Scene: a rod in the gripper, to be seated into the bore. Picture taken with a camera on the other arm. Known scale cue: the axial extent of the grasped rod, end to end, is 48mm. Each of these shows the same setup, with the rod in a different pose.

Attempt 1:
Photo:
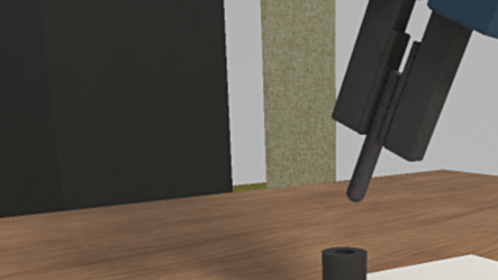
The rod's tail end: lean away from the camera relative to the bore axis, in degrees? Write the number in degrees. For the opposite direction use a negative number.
-11.6

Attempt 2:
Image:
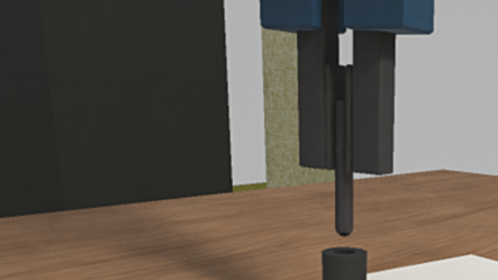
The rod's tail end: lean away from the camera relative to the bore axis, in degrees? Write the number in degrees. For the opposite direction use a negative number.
0.0

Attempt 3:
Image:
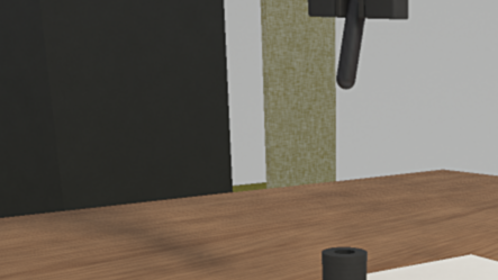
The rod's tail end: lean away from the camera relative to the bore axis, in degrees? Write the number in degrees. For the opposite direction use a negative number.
6.1

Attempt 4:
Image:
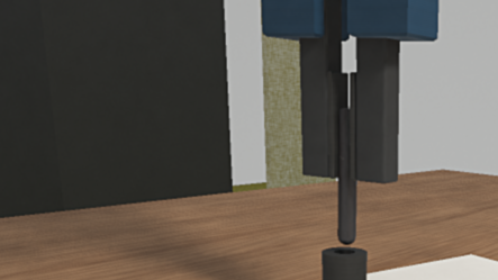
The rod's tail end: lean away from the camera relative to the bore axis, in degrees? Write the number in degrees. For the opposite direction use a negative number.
-0.5

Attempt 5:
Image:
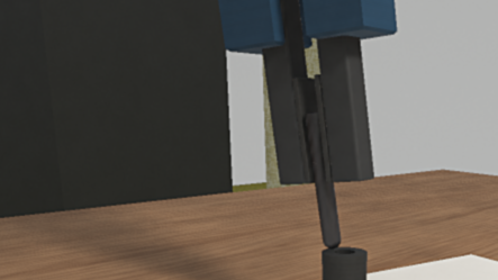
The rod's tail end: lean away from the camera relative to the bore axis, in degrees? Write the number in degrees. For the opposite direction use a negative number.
-0.4

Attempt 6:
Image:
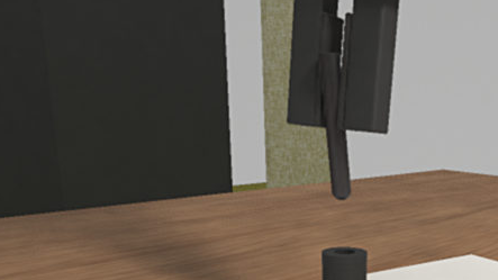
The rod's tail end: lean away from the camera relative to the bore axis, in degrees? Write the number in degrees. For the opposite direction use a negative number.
-4.9

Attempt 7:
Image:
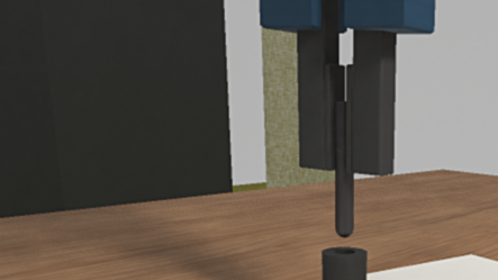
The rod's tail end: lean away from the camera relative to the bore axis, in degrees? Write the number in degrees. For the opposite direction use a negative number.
0.0

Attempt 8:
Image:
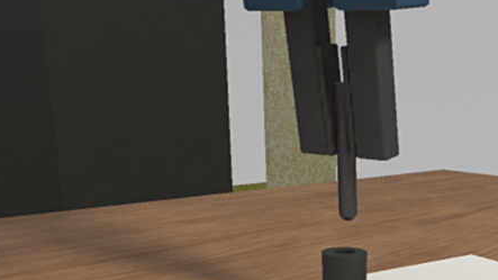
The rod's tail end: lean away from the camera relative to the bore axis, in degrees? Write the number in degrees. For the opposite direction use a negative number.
-8.4
